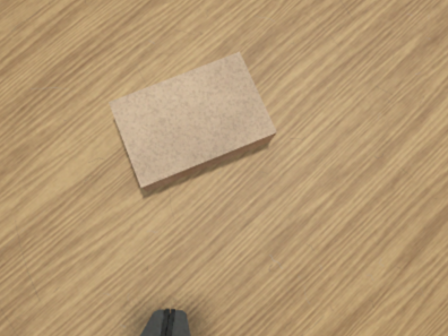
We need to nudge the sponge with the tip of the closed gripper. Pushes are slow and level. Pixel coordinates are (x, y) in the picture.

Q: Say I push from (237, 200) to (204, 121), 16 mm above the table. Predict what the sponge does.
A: It slides, and turns counterclockwise by about 10° (seen from above).
